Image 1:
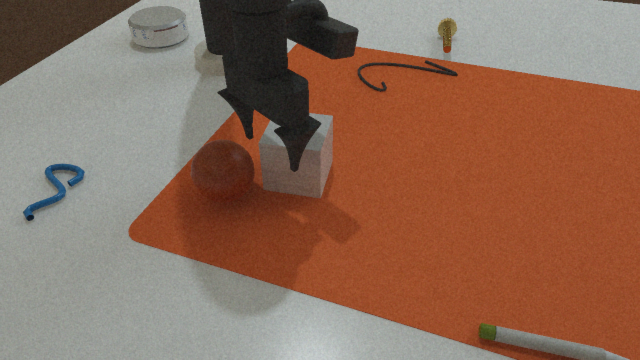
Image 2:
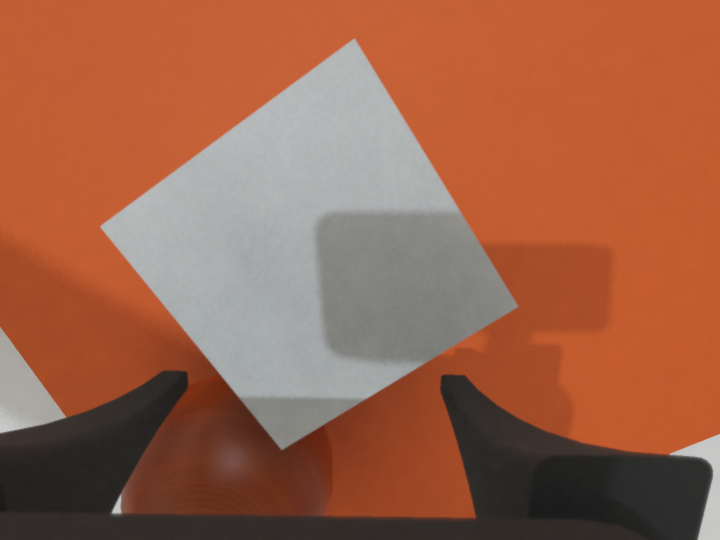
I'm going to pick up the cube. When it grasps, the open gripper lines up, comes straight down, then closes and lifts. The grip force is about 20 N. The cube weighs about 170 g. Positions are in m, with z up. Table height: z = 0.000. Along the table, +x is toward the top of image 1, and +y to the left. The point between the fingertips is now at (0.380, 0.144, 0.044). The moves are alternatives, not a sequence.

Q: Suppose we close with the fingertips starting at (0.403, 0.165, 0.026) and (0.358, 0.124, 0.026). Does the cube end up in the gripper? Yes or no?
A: No

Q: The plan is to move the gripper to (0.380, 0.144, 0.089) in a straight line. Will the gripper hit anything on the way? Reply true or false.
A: false
